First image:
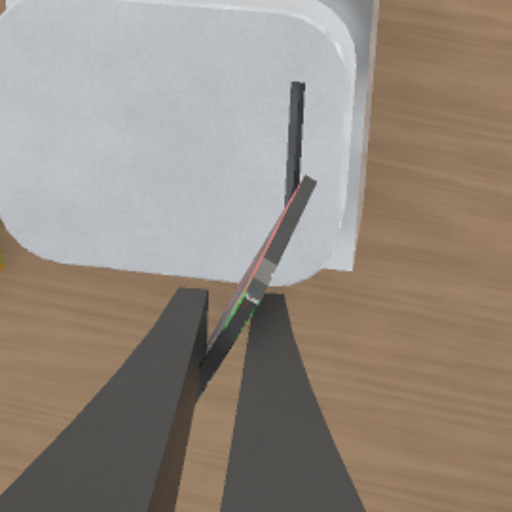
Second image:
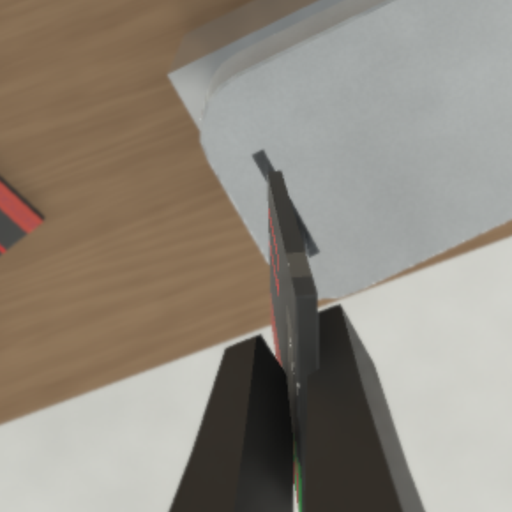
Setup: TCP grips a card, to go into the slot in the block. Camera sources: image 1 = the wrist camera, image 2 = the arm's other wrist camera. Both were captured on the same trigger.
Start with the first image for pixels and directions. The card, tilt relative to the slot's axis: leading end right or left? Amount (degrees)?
4° right
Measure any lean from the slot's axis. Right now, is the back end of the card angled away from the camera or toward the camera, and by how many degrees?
Away from the camera, 6 degrees
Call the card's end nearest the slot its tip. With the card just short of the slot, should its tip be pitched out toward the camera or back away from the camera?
Back away from the camera
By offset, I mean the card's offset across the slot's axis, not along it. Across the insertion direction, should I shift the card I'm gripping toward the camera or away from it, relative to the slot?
I should shift it toward the camera.
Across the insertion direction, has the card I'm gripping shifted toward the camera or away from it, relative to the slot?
It has shifted away from the camera.
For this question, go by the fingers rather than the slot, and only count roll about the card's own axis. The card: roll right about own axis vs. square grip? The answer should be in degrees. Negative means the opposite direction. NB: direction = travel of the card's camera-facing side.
25
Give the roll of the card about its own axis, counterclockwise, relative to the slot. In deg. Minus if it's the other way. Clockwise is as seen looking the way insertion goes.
-25
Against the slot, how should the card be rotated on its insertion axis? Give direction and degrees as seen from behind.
Anticlockwise 25°
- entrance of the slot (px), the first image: (294, 149)
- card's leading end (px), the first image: (275, 235)
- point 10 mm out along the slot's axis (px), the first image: (286, 171)
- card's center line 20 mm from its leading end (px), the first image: (238, 309)
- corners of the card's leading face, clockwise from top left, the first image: (305, 173), (317, 181), (247, 293), (236, 287)
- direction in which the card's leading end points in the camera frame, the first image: [0.23, -0.37, 0.90]
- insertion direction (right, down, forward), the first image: [0.13, -0.30, 0.94]
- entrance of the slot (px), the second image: (286, 205)
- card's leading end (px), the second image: (276, 248)
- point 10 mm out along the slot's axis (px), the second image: (290, 236)
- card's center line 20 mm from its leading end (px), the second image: (293, 333)
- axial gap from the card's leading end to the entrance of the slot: 21 mm
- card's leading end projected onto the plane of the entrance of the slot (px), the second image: (271, 179)
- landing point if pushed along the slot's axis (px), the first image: (293, 183)
